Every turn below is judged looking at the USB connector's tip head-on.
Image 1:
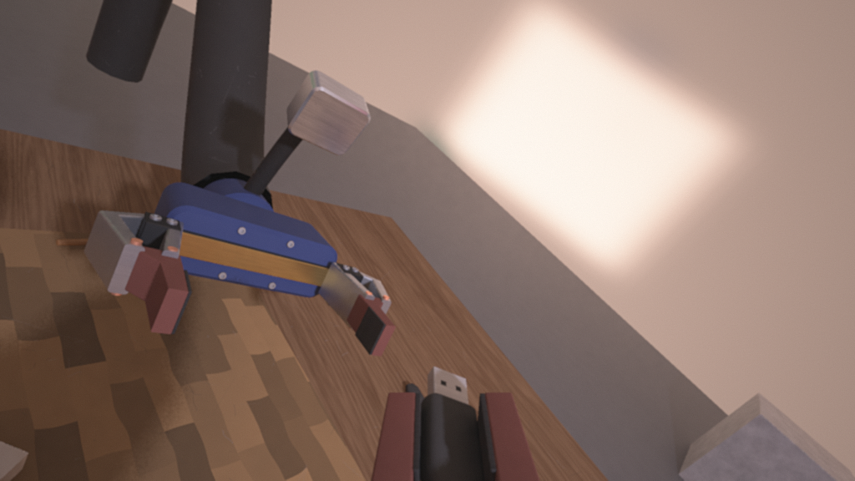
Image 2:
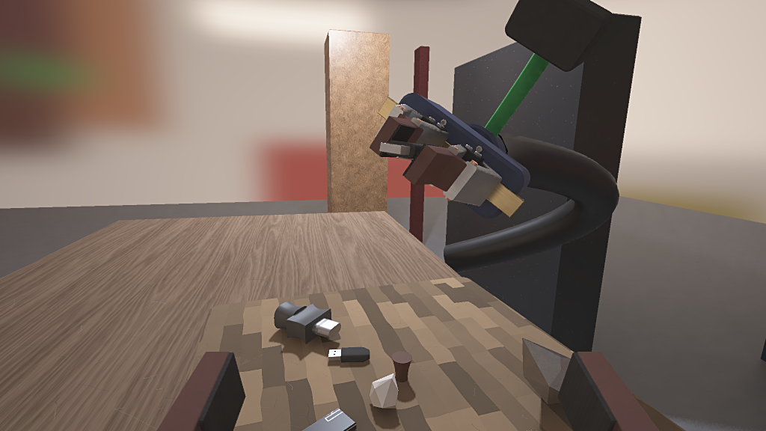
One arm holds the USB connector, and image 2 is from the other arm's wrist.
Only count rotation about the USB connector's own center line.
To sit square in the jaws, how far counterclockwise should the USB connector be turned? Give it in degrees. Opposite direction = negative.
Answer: -28
